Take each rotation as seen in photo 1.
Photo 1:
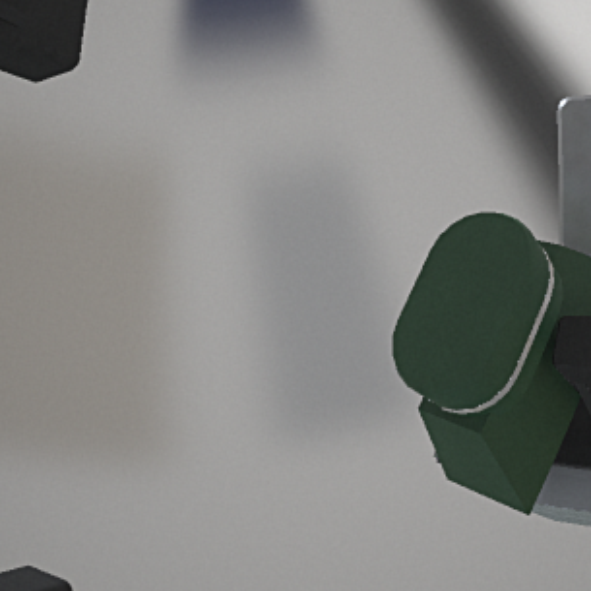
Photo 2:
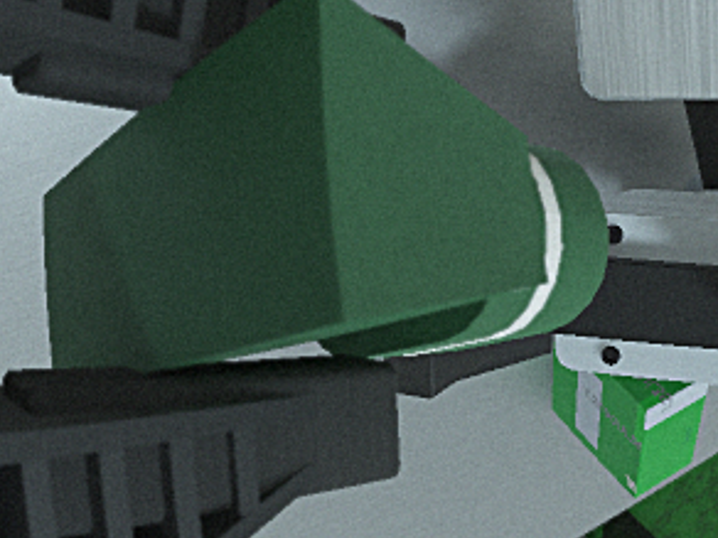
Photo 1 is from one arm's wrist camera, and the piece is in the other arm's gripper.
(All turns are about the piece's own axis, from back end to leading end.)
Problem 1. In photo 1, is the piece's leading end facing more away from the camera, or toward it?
Toward
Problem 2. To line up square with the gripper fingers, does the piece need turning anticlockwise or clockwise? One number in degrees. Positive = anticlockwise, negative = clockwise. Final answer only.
+12.6
